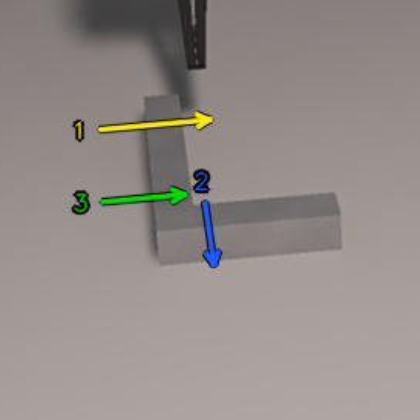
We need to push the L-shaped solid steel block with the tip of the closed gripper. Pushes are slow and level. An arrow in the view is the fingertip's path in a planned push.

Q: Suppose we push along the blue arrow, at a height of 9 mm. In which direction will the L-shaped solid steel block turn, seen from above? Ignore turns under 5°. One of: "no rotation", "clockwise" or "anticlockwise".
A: no rotation

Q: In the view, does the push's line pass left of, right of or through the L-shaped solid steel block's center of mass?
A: Through it

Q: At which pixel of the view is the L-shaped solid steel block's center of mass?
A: [203, 192]

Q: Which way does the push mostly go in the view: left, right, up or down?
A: down
